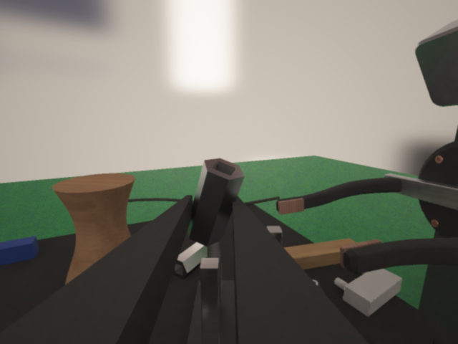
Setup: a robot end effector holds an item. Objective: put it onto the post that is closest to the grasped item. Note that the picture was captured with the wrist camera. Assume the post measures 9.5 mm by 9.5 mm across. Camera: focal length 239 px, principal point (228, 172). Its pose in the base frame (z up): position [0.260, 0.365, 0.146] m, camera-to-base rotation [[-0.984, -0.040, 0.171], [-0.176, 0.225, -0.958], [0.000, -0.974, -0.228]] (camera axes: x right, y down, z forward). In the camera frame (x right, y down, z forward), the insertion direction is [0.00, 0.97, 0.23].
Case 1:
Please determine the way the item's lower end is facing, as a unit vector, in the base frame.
[0.31, -0.19, -0.93]
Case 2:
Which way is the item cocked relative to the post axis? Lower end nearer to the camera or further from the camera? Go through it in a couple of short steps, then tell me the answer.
If it were straight, the item would be seen about 63° from end-on
It's seen about 48° from end-on
Its top leans 63 - 48 = 15° nearer to the camera, so its lower end points further from the camera
=> further
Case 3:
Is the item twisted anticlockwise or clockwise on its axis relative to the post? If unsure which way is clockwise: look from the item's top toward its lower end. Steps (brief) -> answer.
Across its lower end, its midline runs from (188, 225) to (220, 239)
Matched to the post, that would run from (186, 228) to (221, 236)
So it's rolled about 15° clockwise
=> clockwise
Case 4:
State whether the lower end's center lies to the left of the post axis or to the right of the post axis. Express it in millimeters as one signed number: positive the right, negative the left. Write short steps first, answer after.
Lower end at (204, 232), post at (209, 263)
Gap along the axis ≈ 13.9 mm
Pushed straight on, it lands at (204, 254)
Its miss has a component of 4.7 px to the left
Scale that way ≈ 1.81 px/mm
Offset = 4.7 / 1.81 = 2.6 mm
=> -2.6
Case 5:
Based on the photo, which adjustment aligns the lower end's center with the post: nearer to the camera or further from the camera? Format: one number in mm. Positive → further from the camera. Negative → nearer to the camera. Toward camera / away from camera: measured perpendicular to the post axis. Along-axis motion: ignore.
-8.0
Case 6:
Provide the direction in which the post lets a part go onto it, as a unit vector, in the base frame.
[0.00, 0.00, -1.00]
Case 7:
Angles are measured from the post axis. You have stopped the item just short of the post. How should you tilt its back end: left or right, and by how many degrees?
Left, 14°
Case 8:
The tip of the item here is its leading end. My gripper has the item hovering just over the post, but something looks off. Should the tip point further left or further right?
Further right.
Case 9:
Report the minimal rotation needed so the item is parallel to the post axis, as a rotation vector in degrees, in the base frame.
[11, 18, 0]
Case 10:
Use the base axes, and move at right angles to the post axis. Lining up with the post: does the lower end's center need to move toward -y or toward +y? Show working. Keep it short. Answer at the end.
Move to the right ≈ 2.6 mm, along [-0.96, -0.28, 0.00]
Move further from the camera ≈ -8.0 mm, along [0.28, -0.96, 0.00]
y: 2.6 × -0.28 + -8.0 × -0.96 = 7.0 mm
=> +y
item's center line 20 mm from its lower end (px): (212, 204)
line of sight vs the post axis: 56°
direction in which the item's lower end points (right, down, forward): [-0.28, 0.85, 0.44]
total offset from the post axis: 8.4 mm
